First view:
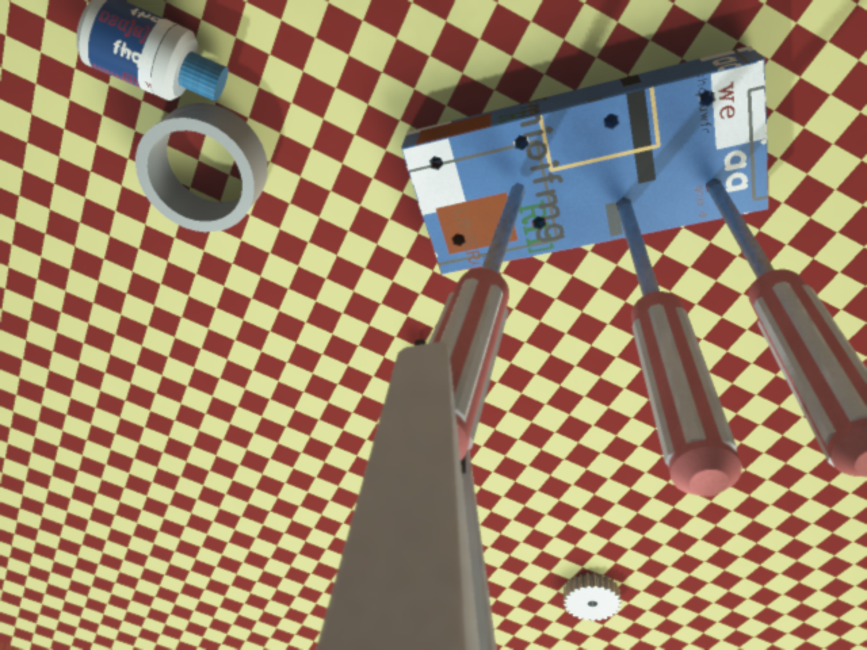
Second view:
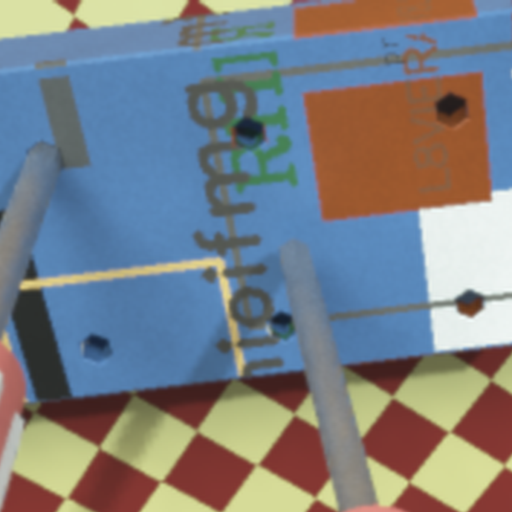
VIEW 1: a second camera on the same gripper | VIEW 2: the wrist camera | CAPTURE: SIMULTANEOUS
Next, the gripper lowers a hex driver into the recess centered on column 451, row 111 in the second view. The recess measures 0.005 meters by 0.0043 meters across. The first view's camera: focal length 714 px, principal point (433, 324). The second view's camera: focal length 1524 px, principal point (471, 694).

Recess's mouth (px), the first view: (458, 239)
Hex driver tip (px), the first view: (518, 189)
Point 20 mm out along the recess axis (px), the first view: (454, 267)
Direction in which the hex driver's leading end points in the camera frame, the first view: [0.22, -0.50, 0.84]
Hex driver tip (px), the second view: (293, 252)
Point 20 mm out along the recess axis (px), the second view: (463, 161)
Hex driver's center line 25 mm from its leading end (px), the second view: (315, 337)
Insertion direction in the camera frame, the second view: [-0.09, -0.62, 0.78]
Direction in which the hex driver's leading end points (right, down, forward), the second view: [-0.20, -0.67, 0.72]
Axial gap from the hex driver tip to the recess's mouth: 0.0048 m
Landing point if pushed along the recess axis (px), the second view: (294, 239)
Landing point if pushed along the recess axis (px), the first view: (518, 183)
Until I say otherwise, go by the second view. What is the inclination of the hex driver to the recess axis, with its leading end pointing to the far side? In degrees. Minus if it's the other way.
-4
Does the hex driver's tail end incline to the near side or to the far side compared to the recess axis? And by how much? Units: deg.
4° to the far side
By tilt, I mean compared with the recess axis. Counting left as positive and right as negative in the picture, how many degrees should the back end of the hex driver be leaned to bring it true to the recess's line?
6°
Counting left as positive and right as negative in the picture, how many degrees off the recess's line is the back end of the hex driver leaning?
-6°
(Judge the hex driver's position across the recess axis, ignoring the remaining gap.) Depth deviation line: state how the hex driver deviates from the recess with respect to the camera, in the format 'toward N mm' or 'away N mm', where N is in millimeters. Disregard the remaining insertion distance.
away 16.7 mm
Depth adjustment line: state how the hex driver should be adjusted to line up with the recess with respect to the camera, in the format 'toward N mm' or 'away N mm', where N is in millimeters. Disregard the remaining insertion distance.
toward 16.7 mm
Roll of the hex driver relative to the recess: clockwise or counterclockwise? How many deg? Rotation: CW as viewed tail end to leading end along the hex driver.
5° clockwise
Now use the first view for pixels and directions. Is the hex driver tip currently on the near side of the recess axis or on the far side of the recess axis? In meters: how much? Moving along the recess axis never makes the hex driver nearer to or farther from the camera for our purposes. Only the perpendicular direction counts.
0.0226 m to the near side
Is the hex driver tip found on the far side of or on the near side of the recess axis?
Near side
